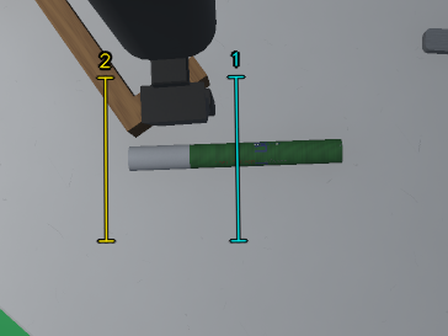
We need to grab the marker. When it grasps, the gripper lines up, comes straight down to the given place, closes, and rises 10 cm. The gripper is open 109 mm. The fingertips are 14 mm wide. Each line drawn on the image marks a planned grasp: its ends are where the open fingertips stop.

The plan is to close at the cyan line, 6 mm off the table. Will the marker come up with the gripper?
Yes
